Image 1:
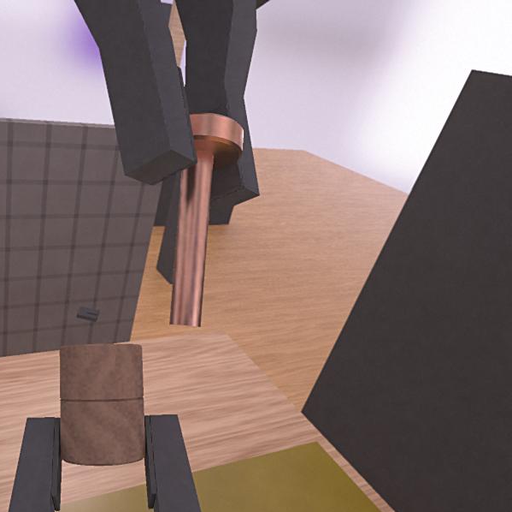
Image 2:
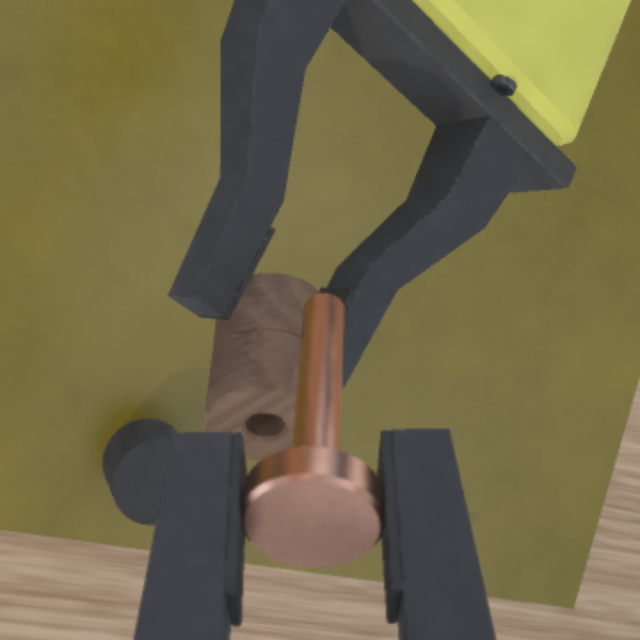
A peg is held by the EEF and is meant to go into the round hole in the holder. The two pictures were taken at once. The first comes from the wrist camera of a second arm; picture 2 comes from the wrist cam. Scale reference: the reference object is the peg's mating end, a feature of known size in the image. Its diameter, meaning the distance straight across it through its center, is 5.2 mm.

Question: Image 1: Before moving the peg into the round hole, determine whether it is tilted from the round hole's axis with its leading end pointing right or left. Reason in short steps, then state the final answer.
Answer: Leading end at (184, 326)
30 mm back along its center line: (198, 152)
If it were straight, that would be at (177, 156)
The difference has a component of 20.0 px right
At about 5.79 px/mm, that's 20.0 / 5.79 = 3.5 mm
Its rear end leans asin(3.5 / 30) = 7° that way, so its leading end points left
Answer: left
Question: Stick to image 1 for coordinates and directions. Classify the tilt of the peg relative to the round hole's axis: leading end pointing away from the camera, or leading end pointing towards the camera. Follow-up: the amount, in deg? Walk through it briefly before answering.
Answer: Leading end at (184, 326)
30 mm back along its center line: (198, 152)
If it were straight, that would be at (177, 156)
The difference has a component of 4.4 px towards the camera
At about 2.66 px/mm, that's 4.4 / 2.66 = 1.7 mm
Its rear end leans asin(1.7 / 30) = 3° that way, so its leading end points away from the camera
Answer: away, 3 degrees
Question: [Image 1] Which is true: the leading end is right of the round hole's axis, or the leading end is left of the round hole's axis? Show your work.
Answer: Leading end at (184, 326), round hole at (100, 345)
Gap along the axis ≈ 1.8 mm
Pushed straight in, it lands at (185, 336)
Its miss has a component of 83.1 px right
Scale that way ≈ 5.14 px/mm
Offset = 83.1 / 5.14 = 16.2 mm
Answer: right
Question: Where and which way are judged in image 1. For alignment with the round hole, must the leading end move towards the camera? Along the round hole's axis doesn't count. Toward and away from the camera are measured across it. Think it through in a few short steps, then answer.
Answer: Image 1: leading end at (184, 326), round hole at (100, 345)
Image 2: leading end at (323, 308), round hole at (265, 427)
Let g be the gap along the axis, d the offset away from image 1's camera, and s the offset to the right in image 1
s ≈ 16.2 mm
In image 1 it looks 3.0 mm out along the axis: 1.0 g - 0.05 d = 3.0
In image 2 it looks 6.6 mm across the axis (right is positive): -0.73 d - 0.69 s = 6.6
Solving: g = 1.8 mm, d = -24.4 mm
Answer: no
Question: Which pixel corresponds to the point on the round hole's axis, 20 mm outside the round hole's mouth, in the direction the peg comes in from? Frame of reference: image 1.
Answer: (98, 257)
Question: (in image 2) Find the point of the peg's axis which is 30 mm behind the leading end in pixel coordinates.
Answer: (313, 496)
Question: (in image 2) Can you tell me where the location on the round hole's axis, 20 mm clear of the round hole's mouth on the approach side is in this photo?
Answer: (257, 551)
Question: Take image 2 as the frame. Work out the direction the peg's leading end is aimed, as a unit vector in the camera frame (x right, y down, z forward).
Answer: [0.04, -0.57, 0.82]
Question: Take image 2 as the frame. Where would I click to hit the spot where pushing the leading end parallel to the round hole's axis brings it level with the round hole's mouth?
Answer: (324, 299)
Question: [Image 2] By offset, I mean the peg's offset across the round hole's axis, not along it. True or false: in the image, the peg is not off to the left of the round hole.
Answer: True
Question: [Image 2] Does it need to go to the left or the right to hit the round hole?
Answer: left
